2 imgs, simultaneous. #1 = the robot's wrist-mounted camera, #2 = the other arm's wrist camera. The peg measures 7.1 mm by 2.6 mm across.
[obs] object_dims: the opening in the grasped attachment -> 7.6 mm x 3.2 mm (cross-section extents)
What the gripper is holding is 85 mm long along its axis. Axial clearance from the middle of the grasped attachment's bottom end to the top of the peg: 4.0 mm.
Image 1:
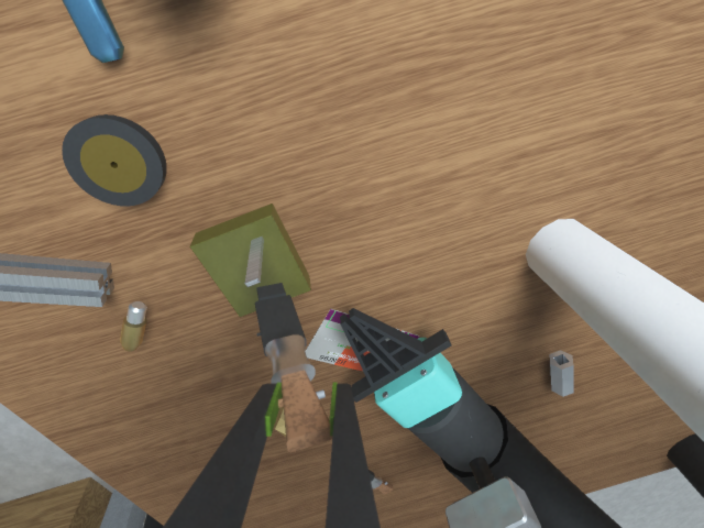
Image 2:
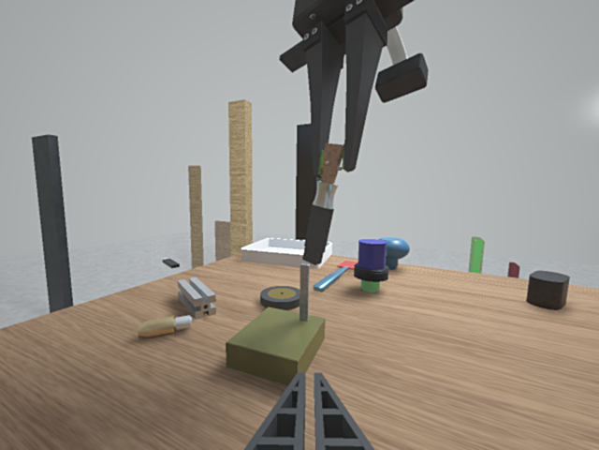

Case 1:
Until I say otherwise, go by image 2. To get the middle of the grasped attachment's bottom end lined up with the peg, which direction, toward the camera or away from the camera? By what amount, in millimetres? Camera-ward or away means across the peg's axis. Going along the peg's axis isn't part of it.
8 mm away
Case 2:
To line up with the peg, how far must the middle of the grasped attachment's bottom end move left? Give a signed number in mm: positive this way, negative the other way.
5
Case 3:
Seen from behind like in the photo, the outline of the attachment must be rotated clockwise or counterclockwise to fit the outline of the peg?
counterclockwise
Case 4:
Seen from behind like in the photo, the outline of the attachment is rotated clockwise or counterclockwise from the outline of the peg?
clockwise
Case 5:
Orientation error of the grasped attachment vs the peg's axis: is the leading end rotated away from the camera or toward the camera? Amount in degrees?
4° away
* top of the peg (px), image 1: (252, 283)
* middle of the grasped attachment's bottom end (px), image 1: (270, 291)
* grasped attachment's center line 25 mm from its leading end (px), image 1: (278, 321)
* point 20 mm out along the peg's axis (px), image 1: (249, 309)
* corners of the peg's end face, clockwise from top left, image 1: (246, 284), (257, 280), (258, 282), (247, 286)
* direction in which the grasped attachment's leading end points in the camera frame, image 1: [-0.33, -0.46, 0.82]
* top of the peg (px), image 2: (305, 264)
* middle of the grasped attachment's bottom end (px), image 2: (311, 261)
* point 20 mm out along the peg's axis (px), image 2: (305, 238)
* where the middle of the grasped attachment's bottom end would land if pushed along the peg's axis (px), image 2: (311, 266)
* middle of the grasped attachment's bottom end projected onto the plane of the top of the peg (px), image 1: (270, 286)
